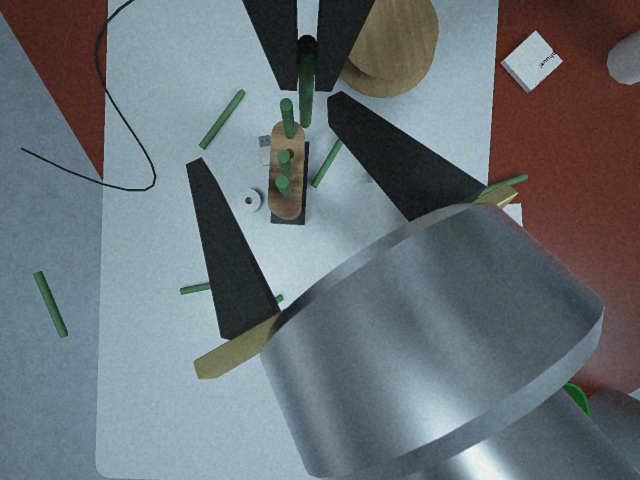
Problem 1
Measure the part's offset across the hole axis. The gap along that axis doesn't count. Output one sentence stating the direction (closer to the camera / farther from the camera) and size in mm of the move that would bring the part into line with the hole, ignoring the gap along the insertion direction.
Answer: Move it 11.8 mm closer to the camera.

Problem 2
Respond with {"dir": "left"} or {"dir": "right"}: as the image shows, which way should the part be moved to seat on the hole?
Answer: {"dir": "left"}

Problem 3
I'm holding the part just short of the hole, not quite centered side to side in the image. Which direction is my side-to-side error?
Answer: Rightward.
